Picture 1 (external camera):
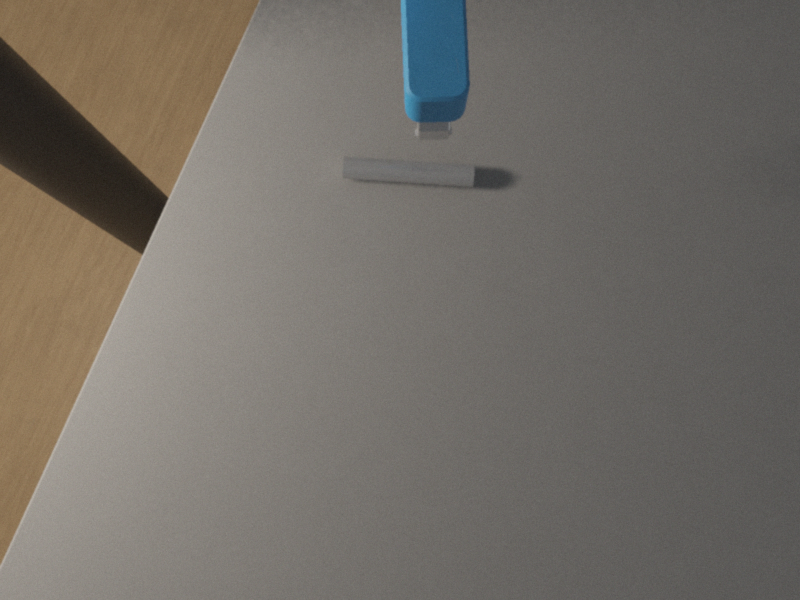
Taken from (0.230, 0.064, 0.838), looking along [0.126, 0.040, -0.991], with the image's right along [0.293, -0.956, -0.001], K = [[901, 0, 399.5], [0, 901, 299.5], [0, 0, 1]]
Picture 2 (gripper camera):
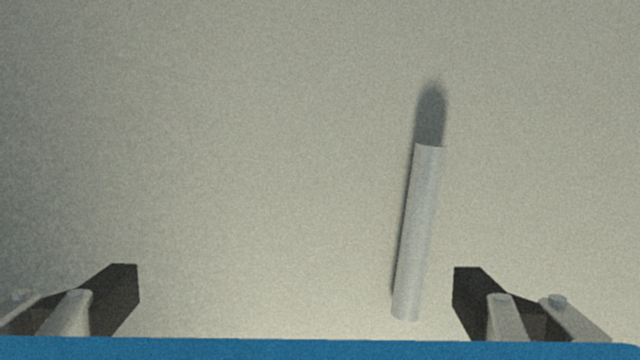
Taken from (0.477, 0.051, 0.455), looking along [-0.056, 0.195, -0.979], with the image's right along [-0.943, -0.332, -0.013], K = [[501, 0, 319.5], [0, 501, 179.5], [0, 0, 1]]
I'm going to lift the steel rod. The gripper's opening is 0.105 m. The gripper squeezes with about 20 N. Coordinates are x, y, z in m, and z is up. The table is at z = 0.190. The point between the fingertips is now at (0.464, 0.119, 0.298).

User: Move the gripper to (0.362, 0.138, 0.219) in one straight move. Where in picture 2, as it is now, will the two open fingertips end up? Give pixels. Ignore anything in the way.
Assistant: (377, 316) and (585, 318)

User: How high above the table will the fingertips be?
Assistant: 0.029 m

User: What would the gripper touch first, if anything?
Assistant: Nothing

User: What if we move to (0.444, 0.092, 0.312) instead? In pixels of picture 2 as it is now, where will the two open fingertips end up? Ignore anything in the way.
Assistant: (207, 243) and (559, 246)

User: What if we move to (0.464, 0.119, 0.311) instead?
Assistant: (121, 300) and (461, 303)
